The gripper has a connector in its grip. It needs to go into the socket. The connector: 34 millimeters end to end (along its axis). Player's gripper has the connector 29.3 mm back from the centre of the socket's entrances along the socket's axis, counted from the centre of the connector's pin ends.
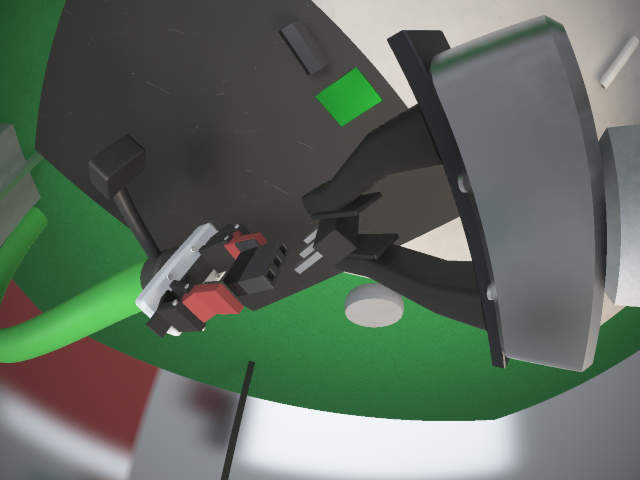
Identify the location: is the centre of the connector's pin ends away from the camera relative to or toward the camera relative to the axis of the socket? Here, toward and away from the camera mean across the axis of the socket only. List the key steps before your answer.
Leading end at (302, 254), socket at (277, 261)
Gap along the axis ≈ 29.3 mm
Pushed straight in, it lands at (261, 266)
Its miss has a component of 17.1 px toward the camera
Scale that way ≈ 1.04 px/mm
Offset = 17.1 / 1.04 = 16.4 mm
So: Toward
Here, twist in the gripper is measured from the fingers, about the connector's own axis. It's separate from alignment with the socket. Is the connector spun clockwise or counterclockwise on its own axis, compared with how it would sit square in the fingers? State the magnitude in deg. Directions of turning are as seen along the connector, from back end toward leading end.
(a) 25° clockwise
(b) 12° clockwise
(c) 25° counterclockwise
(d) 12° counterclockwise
d
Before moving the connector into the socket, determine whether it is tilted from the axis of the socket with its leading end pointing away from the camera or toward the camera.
Away
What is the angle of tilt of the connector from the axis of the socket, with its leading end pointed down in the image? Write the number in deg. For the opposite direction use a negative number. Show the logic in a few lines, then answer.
Leading end at (302, 254)
30 mm back along its center line: (342, 221)
If it were straight, that would be at (353, 238)
The difference has a component of 20.0 px up in the image
At about 2.12 px/mm, that's 20.0 / 2.12 = 9.4 mm
Its back end leans asin(9.4 / 30) = 18° that way, so its leading end points down in the image
So: 18
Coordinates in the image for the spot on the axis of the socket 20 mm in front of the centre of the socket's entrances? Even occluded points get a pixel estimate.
(303, 253)
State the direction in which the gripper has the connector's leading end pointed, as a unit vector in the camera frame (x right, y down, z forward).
[-0.66, 0.54, 0.52]
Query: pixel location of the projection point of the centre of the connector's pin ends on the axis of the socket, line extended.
(317, 249)
